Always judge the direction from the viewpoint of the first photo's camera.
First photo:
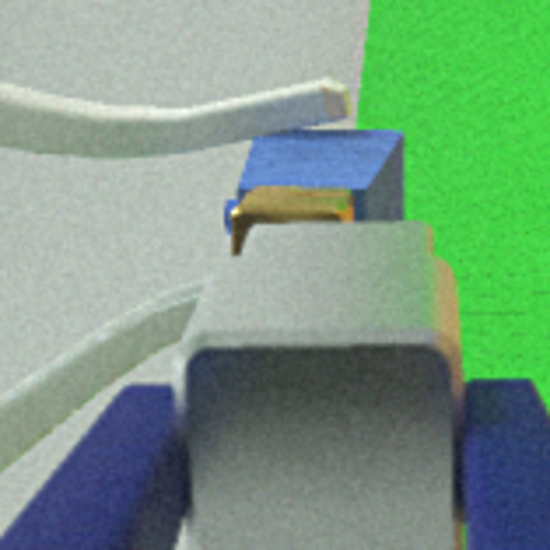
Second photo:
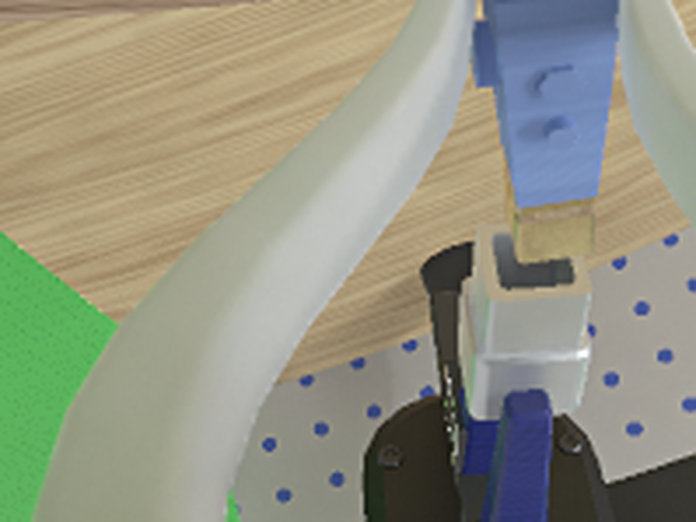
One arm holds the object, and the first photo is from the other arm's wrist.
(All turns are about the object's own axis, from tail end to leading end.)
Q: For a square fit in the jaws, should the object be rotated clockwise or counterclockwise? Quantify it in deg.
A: 12.4° counterclockwise
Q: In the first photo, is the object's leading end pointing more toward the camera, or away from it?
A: toward
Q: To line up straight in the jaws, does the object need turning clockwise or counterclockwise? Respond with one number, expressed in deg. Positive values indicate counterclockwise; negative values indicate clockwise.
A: 12.4
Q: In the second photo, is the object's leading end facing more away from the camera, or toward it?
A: away
